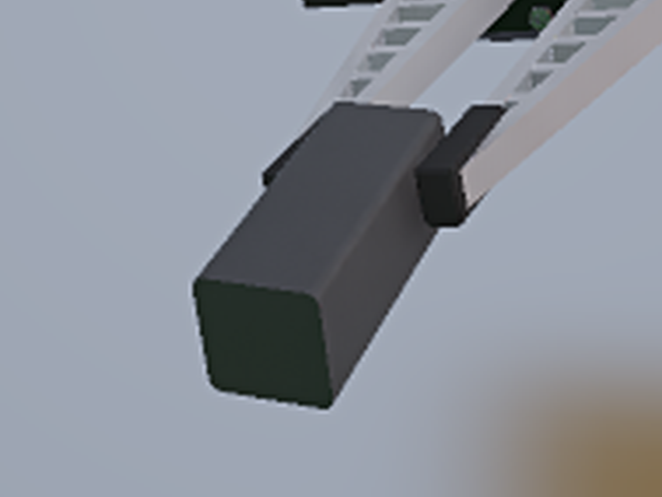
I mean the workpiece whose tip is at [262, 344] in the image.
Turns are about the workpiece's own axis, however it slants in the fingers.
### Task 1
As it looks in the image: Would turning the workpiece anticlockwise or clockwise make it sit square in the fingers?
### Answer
anticlockwise
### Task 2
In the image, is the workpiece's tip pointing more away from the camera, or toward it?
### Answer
toward
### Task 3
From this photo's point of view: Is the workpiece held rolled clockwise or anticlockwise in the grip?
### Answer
clockwise
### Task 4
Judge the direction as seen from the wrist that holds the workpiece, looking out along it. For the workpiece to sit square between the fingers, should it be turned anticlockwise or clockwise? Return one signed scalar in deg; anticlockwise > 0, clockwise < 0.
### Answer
-8.5
